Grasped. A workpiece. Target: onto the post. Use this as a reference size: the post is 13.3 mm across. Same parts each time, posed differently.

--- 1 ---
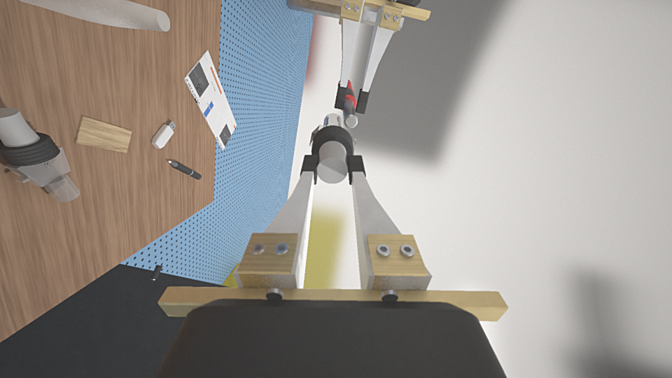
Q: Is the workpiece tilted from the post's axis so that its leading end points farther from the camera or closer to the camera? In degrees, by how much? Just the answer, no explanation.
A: 0°
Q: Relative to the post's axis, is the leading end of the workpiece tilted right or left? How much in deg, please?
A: 0°
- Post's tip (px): [350, 122]
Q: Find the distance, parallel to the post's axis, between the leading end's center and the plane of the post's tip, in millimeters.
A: Unclear at this size: probably 0 to 5 mm. A closer look would help.

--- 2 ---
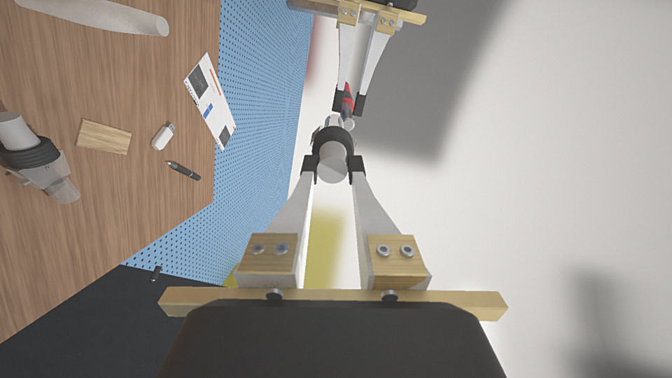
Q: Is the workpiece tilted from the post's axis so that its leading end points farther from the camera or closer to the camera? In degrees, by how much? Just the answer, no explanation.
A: Farther, 1°
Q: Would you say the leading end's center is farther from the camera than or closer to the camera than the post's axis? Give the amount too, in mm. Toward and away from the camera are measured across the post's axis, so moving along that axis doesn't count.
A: Closer, 3.4 mm
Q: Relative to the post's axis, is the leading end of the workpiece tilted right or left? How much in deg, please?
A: Right, 1°
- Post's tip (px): [347, 125]
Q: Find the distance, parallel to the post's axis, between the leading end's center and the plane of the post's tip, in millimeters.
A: Unclear at this size: probably 0 to 6 mm. A closer look would help.

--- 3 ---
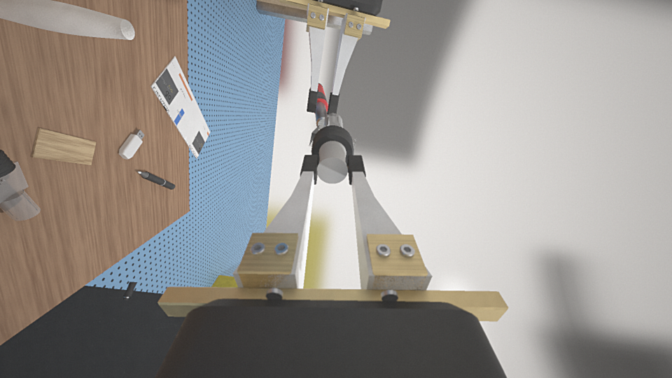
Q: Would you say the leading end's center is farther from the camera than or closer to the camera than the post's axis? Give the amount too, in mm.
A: Closer, 3.0 mm
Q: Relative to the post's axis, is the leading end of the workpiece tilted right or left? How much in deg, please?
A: Right, 6°
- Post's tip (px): [322, 124]
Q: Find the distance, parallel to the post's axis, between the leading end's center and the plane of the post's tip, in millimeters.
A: Unclear at this size: probably 0 to 15 mm. A closer look would help.

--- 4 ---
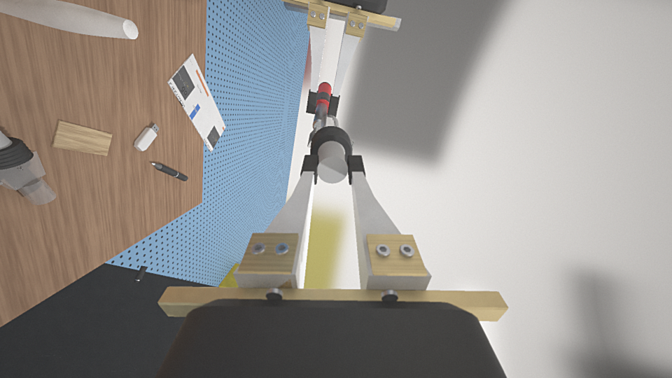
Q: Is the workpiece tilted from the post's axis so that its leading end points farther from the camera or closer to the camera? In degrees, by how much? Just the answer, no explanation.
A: Farther, 2°
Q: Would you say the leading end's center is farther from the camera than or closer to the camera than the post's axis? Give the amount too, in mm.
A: Closer, 4.5 mm
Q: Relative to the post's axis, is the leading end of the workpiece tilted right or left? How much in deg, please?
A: Left, 2°
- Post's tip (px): [319, 126]
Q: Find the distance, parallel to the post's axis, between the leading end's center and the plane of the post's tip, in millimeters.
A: Unclear at this size: probably 0 to 7 mm. A closer look would help.

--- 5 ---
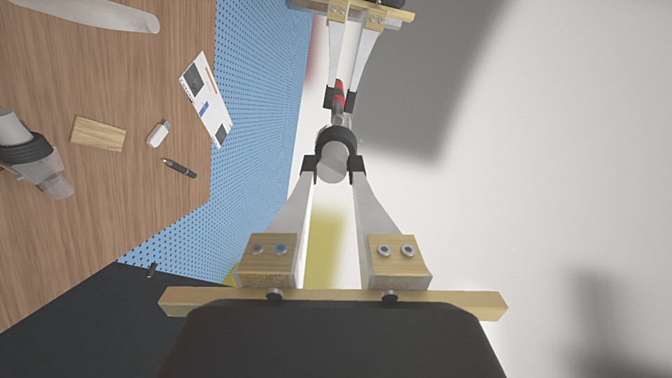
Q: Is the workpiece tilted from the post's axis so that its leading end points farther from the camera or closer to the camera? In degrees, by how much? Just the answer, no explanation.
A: Farther, 1°
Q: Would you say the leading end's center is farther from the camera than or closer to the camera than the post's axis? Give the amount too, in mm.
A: Closer, 0.8 mm
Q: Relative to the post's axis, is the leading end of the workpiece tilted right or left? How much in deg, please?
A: Right, 6°
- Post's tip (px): [337, 121]
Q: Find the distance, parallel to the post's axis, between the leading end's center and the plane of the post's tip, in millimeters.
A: Unclear at this size: probably 0 to 11 mm. A closer look would help.

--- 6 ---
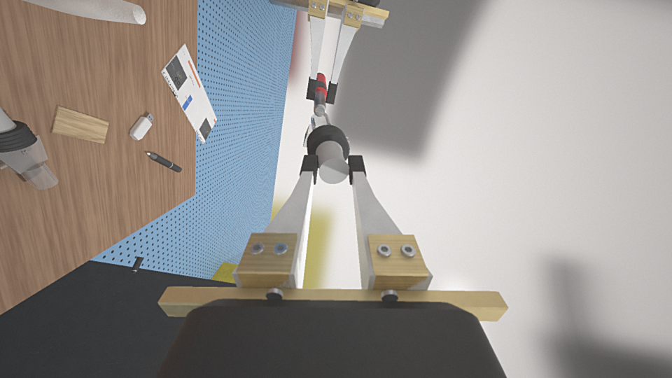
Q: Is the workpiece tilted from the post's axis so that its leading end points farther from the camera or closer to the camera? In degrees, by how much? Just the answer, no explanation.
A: Closer, 1°
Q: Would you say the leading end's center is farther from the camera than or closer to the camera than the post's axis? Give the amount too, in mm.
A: Closer, 0.1 mm
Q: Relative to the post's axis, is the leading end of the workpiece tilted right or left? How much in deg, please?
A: Left, 5°
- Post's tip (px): [319, 111]
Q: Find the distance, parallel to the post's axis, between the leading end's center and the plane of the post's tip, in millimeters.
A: Unclear at this size: probably 8 to 33 mm. A closer look would help.

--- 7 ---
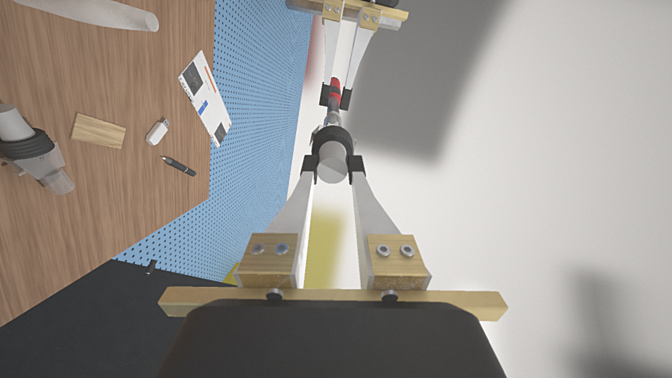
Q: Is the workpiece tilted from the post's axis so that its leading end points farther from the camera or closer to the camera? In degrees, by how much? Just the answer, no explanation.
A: 0°
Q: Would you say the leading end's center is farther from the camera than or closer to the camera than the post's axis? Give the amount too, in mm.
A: 0.0 mm
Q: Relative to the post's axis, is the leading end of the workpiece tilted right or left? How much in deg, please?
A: 0°
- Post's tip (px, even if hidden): [333, 118]
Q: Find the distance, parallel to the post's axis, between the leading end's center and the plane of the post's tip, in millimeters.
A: Unclear at this size: probably 0 to 17 mm. A closer look would help.

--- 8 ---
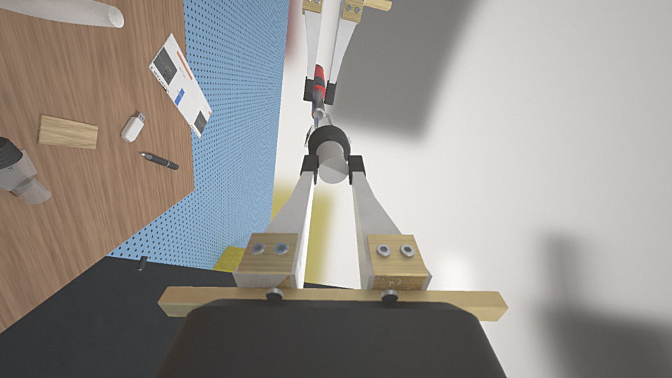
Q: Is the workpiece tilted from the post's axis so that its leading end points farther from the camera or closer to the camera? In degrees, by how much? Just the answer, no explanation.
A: Farther, 5°
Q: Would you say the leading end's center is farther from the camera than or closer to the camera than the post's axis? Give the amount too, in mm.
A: Farther, 1.1 mm
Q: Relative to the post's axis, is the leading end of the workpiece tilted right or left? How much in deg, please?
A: Left, 3°
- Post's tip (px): [318, 115]
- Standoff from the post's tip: 12.6 mm
